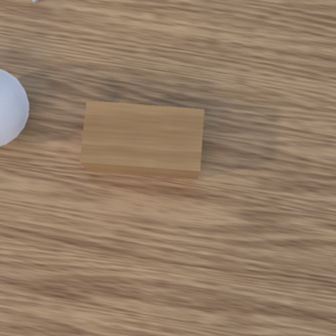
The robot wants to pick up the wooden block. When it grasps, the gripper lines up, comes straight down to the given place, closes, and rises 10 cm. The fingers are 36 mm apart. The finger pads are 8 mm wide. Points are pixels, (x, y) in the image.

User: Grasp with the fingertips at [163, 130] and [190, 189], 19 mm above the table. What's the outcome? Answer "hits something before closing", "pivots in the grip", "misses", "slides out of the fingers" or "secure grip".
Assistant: hits something before closing
